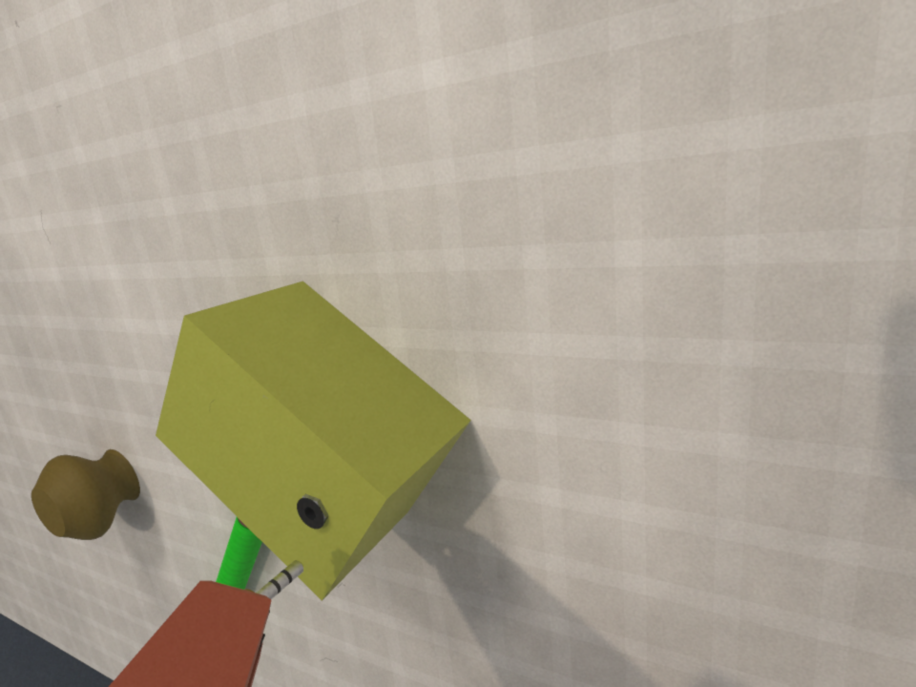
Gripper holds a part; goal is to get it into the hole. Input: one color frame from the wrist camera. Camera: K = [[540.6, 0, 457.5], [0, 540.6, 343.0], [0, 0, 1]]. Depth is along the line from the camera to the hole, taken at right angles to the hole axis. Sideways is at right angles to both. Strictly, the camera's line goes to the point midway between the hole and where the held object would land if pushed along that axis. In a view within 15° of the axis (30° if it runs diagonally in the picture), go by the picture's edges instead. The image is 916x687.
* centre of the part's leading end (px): [299, 565]
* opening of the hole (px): [310, 513]
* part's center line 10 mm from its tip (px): [267, 592]
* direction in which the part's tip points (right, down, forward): [0.49, -0.29, 0.82]
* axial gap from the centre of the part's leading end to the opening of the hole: 8.9 mm
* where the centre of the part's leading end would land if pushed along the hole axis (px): [324, 543]
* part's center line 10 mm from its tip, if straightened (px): [268, 593]
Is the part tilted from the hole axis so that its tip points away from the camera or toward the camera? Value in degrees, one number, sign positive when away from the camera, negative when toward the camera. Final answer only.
-1
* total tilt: 2°
